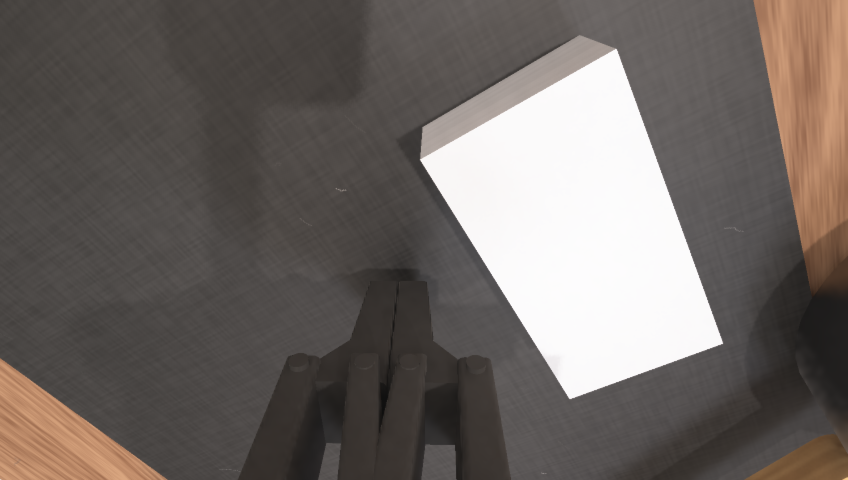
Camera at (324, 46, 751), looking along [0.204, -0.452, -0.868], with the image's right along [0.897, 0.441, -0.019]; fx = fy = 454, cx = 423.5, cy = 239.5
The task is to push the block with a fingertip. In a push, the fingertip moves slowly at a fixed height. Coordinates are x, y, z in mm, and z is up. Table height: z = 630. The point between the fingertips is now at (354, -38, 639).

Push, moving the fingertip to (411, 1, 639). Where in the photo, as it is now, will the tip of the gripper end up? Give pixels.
(628, 283)

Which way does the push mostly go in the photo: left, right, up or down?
right

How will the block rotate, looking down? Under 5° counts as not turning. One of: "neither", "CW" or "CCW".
CCW

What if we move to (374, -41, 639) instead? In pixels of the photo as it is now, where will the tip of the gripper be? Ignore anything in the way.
(451, 336)
